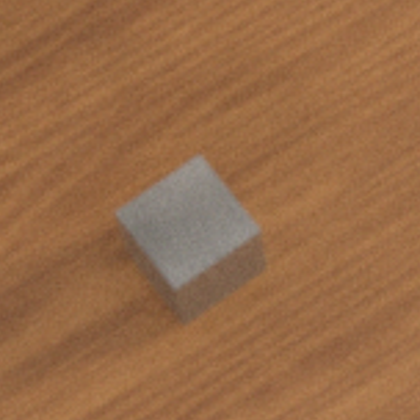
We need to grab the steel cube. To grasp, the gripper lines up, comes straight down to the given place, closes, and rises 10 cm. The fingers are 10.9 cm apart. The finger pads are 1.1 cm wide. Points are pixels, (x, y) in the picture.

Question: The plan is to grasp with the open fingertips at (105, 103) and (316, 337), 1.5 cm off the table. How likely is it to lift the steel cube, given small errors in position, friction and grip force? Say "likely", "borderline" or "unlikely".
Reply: likely
